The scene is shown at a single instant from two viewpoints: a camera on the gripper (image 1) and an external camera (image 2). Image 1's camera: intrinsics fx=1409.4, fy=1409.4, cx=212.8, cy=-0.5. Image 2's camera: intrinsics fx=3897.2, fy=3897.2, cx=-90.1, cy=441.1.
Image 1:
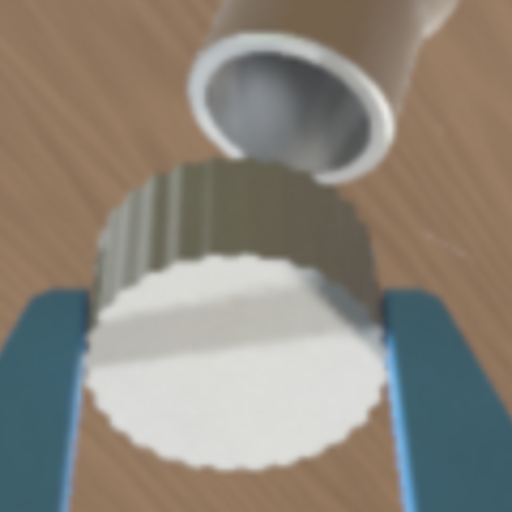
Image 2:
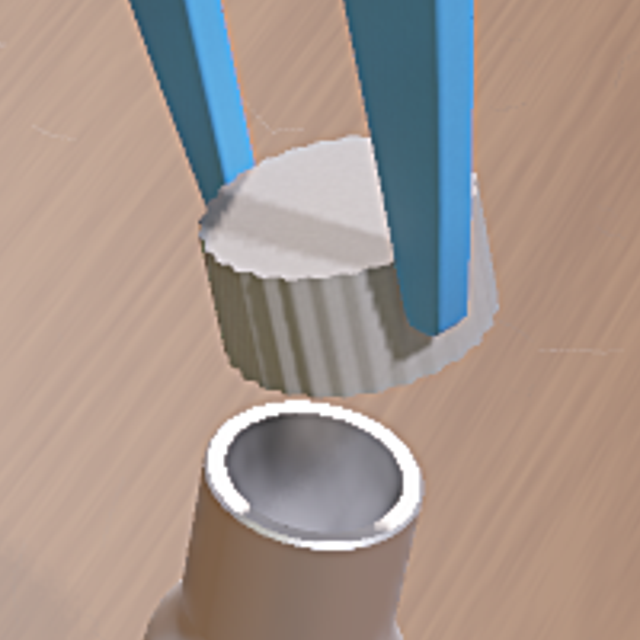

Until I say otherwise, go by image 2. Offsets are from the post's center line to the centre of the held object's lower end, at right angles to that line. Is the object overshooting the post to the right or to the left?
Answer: right
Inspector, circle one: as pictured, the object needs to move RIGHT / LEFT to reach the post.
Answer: Left
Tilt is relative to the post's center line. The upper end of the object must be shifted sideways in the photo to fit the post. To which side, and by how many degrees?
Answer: Right, 19°
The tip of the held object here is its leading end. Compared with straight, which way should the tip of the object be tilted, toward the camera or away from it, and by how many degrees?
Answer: Away from the camera, 5°
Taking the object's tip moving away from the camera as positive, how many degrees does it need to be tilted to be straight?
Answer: 5°
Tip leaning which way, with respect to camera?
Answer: Toward the camera.
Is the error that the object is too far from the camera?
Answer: Yes
